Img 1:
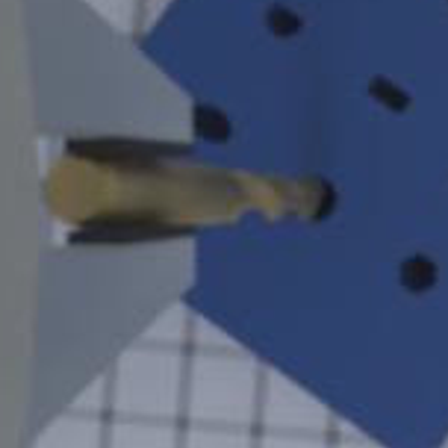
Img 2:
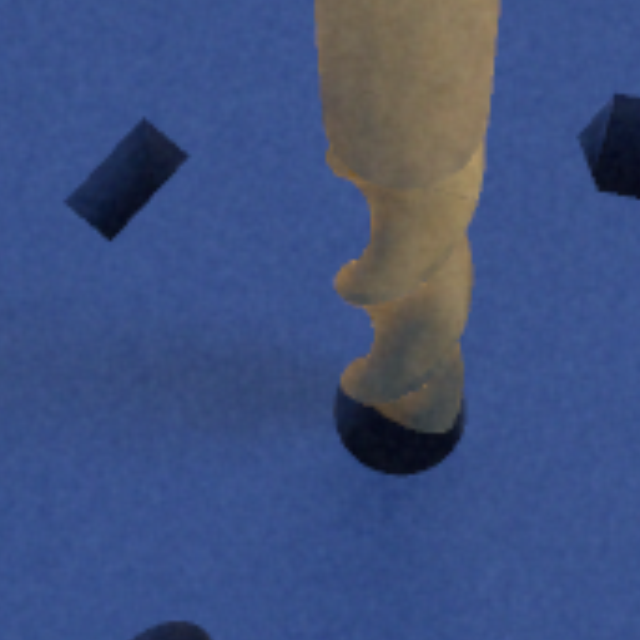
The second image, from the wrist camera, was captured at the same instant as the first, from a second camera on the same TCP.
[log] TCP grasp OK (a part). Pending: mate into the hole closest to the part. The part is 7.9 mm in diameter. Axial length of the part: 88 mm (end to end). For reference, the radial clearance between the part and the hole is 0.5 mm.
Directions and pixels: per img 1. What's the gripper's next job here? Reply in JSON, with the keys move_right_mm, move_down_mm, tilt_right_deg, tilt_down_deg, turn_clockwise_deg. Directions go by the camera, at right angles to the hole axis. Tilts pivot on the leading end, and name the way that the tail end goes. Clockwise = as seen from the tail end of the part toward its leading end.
{"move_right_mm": -0.1, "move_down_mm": 0.0, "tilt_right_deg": 2, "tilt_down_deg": 1, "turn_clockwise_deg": 0}
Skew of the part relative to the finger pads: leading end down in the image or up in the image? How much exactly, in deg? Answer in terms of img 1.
Down, 1°
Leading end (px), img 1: [310, 199]
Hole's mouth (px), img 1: [313, 198]
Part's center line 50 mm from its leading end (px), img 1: [212, 194]
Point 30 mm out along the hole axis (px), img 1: [270, 201]
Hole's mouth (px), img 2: [400, 410]
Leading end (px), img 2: [402, 394]
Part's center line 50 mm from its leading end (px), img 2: [405, 102]
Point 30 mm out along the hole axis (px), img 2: [416, 249]
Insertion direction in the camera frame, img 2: [0.00, 0.16, 0.99]
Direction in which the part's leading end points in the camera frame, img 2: [0.03, 0.13, 0.99]
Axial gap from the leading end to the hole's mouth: 3.3 mm
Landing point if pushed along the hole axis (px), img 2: [400, 409]
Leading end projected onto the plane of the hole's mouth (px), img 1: [314, 198]
